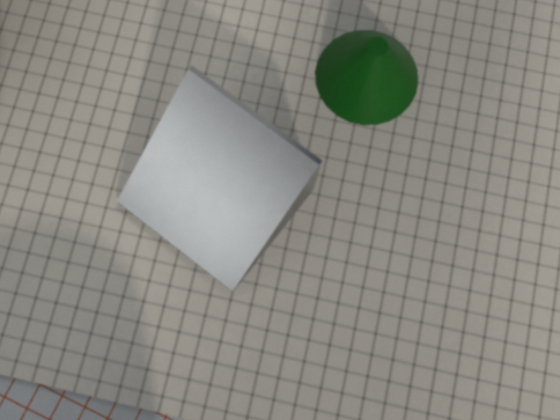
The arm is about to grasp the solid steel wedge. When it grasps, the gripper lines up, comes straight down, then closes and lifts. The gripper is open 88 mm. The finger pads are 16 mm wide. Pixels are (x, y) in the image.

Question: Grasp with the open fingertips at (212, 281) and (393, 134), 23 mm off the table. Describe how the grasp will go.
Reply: It slips out of the fingers as they lift.
